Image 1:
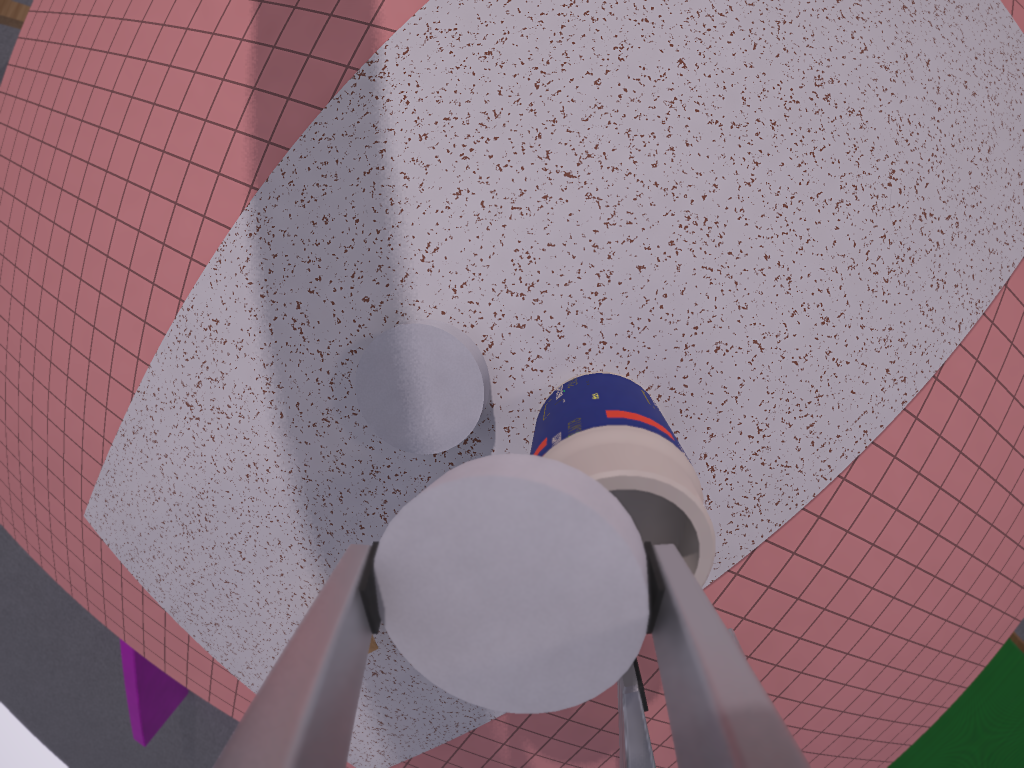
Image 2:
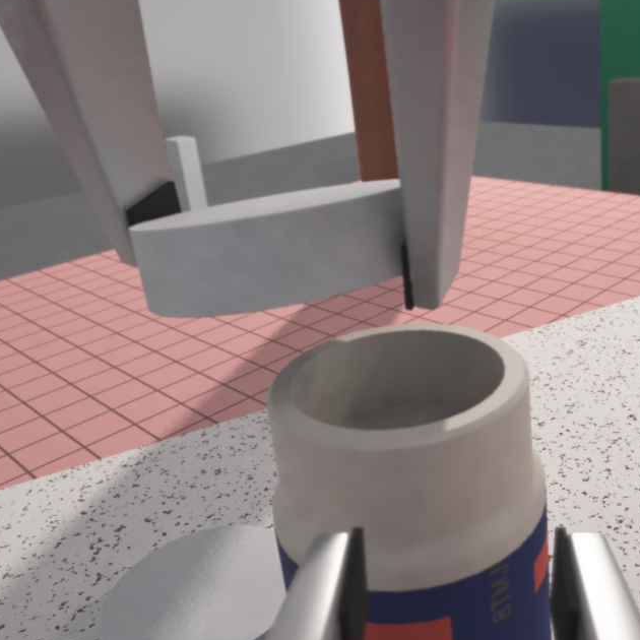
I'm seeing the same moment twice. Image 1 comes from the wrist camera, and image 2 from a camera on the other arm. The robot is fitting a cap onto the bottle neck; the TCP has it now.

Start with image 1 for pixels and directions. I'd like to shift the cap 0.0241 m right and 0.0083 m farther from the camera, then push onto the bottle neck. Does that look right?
Not yet. Tilt the cap's rear end 6.4 degrees right and 6.9 degrees farther from the camera, pivoting on its leading end. Then make that move, and guide it straight on.
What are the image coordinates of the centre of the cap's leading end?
(519, 573)
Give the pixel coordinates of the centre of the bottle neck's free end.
(619, 562)
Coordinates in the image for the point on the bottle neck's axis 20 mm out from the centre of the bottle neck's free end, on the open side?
(626, 609)
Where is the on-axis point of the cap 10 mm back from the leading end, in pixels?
(509, 595)
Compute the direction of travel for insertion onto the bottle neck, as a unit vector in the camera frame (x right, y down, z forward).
[0.10, -0.23, 0.97]
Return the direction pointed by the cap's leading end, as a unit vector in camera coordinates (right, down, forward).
[0.22, -0.12, 0.97]
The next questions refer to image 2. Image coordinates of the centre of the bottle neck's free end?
(398, 373)
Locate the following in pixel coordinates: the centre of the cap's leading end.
(291, 279)
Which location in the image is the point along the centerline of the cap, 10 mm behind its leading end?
(282, 231)
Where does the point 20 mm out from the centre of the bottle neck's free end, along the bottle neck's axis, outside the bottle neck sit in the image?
(387, 279)
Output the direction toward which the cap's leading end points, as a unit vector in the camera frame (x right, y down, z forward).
[0.15, 0.97, 0.20]
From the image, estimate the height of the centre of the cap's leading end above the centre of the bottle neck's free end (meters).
0.0167
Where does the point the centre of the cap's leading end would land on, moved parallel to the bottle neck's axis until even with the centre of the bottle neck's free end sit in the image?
(302, 351)
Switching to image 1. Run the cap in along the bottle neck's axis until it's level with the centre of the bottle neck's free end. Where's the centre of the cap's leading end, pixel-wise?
(525, 536)
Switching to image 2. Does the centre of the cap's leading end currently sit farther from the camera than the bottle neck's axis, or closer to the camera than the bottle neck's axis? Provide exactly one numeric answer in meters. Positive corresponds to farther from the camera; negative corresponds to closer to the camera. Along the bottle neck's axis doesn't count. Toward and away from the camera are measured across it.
0.0173
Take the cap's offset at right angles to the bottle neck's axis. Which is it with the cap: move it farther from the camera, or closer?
Move it closer to the camera, 17.3 mm.
